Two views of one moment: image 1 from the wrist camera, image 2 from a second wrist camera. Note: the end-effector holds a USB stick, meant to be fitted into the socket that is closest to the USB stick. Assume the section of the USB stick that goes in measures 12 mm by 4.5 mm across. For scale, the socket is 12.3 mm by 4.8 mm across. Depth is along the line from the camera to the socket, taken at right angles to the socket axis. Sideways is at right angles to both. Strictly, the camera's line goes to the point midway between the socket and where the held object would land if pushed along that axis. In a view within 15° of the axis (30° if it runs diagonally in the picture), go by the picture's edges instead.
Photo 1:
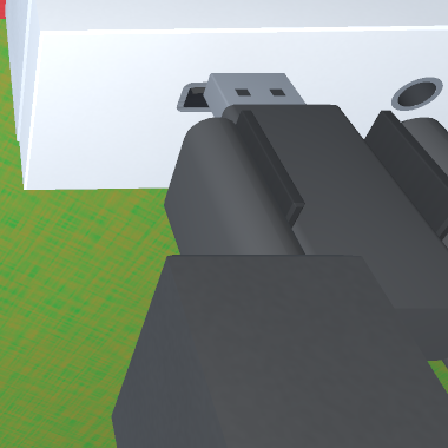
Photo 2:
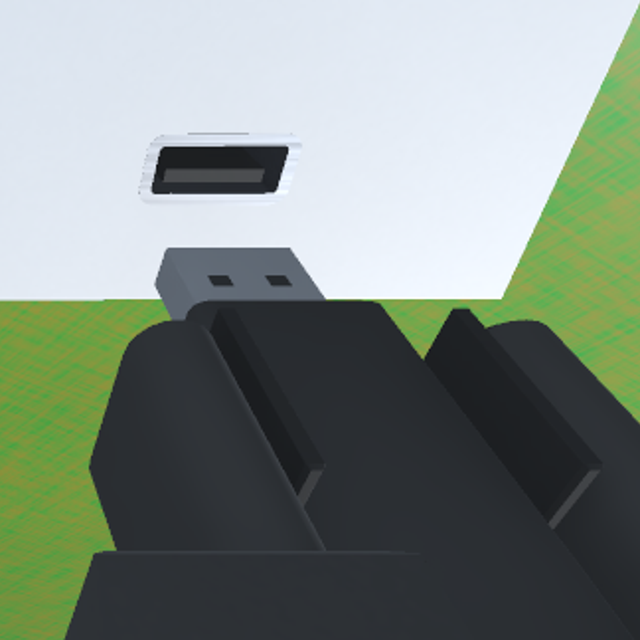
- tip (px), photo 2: (220, 266)
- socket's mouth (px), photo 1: (220, 97)

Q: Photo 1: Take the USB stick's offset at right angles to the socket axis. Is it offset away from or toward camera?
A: Toward

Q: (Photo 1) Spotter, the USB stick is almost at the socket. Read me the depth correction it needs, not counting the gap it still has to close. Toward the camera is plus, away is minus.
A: -7 mm
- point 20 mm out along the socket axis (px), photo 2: (308, 263)

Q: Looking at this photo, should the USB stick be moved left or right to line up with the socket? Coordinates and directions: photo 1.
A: It should be moved left.

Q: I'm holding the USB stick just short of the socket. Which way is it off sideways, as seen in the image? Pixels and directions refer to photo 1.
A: Right.
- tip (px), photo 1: (243, 83)
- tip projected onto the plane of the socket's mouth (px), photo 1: (233, 63)
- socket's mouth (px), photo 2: (218, 170)

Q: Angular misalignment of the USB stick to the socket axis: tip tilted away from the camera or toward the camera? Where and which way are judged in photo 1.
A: away
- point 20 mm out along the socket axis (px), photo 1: (257, 184)
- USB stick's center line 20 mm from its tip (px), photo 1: (292, 165)
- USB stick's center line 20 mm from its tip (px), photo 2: (302, 403)

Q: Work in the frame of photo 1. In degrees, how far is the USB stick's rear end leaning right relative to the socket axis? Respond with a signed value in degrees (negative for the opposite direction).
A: +4

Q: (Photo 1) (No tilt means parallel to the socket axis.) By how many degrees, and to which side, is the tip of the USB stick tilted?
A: 4° to the left

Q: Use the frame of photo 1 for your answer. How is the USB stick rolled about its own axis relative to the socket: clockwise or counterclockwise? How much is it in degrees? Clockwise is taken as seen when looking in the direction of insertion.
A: 0°
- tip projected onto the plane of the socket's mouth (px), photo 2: (202, 242)

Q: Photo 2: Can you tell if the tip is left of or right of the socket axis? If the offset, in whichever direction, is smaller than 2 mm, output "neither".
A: left

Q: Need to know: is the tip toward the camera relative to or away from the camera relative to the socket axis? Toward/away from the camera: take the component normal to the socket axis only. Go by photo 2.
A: away

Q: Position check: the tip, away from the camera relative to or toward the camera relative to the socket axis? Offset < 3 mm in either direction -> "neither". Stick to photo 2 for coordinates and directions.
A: away
